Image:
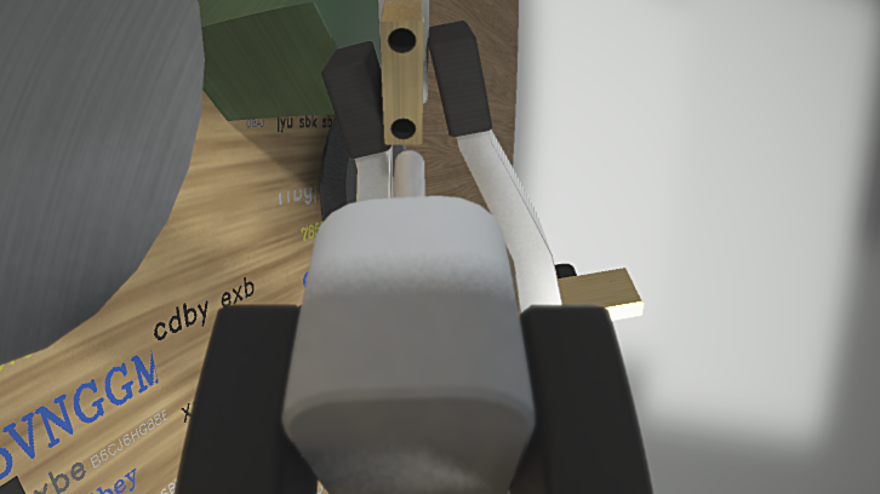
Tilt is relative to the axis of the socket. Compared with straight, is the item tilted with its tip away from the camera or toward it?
It's tilted with its tip away from the camera.
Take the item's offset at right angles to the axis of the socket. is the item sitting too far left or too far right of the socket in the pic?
too far right
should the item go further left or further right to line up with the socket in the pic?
further left
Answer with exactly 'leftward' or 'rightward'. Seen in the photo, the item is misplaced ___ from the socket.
rightward
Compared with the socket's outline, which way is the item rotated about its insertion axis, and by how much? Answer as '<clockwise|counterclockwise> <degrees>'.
counterclockwise 4
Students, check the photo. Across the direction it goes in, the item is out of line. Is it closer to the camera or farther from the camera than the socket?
Farther
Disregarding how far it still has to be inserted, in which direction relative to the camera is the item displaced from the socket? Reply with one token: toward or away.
away
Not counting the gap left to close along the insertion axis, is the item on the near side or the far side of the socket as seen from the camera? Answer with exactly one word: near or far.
far
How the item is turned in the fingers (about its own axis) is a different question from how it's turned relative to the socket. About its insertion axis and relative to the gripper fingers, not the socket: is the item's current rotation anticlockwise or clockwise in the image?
anticlockwise
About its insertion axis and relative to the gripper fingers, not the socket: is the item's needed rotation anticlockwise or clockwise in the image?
clockwise
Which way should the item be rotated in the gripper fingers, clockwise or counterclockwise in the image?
Clockwise
